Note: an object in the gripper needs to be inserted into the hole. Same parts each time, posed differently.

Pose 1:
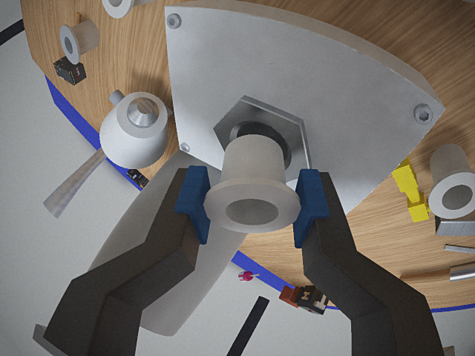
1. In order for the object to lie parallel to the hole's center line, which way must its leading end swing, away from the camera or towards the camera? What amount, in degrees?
Towards, 10°

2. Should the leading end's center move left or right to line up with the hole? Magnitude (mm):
Right, 0.1 mm

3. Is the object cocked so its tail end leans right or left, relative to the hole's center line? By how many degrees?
Right, 22°
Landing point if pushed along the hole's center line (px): (259, 149)

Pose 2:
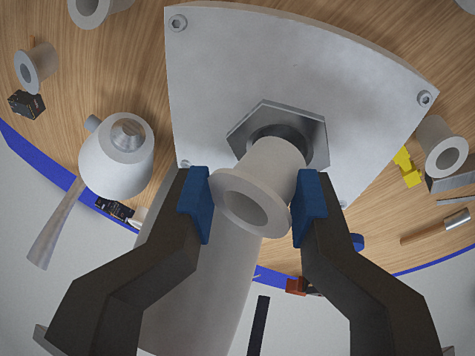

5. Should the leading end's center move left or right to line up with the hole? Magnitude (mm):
0.0 mm

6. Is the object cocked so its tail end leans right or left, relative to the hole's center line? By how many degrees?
Left, 20°
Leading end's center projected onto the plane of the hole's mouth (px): (279, 152)
